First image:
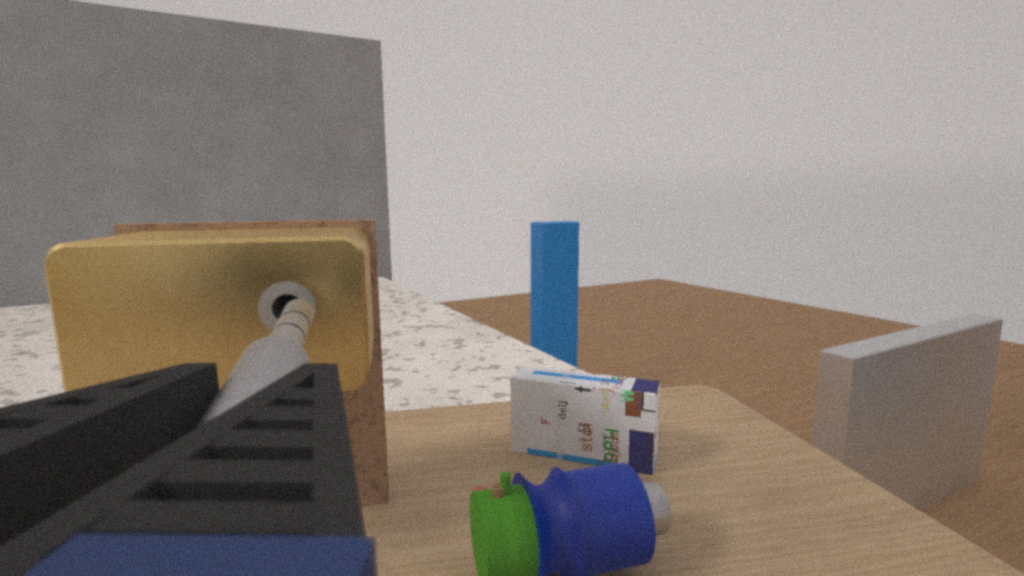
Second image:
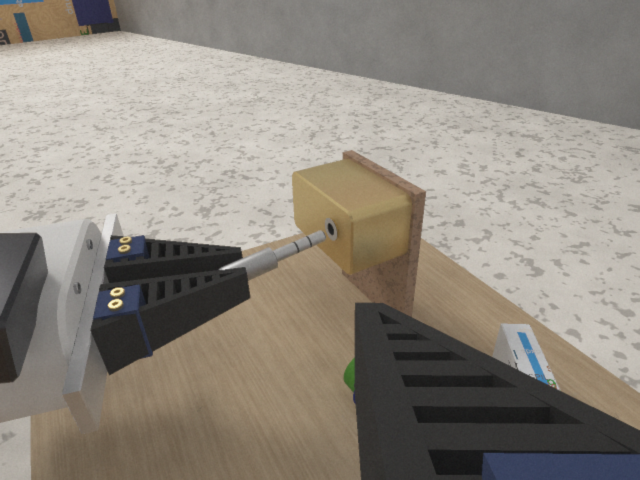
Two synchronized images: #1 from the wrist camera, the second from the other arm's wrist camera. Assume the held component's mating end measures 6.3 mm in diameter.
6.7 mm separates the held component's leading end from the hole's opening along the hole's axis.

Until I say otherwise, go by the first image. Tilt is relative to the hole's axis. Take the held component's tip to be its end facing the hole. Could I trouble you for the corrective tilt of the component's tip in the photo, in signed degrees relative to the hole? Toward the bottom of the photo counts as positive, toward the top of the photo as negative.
+7°
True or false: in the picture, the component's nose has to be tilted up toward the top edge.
False
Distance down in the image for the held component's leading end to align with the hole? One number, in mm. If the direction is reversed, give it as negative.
+0.5
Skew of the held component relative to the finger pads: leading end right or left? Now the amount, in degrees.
15° left
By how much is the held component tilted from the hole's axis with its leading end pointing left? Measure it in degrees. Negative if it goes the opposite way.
0
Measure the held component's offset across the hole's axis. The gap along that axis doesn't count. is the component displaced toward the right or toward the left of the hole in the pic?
toward the right
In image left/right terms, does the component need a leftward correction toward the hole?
Yes
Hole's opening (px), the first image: (287, 308)
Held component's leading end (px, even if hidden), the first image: (300, 311)
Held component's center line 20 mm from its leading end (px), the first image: (285, 344)
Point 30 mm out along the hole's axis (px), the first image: (258, 341)
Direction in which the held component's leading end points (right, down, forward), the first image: [-0.23, -0.28, 0.93]
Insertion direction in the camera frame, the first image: [-0.23, -0.16, 0.96]
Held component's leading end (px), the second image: (323, 235)
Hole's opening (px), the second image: (330, 229)
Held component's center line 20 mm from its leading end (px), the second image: (290, 249)
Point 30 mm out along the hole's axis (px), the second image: (280, 245)
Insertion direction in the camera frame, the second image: [0.86, -0.28, 0.42]
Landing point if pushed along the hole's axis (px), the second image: (334, 231)
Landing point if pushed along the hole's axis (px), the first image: (304, 305)
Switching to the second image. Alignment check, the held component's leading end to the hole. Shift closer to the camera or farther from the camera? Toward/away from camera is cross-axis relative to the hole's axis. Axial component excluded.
Farther
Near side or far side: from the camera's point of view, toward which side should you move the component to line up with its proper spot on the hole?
Far side
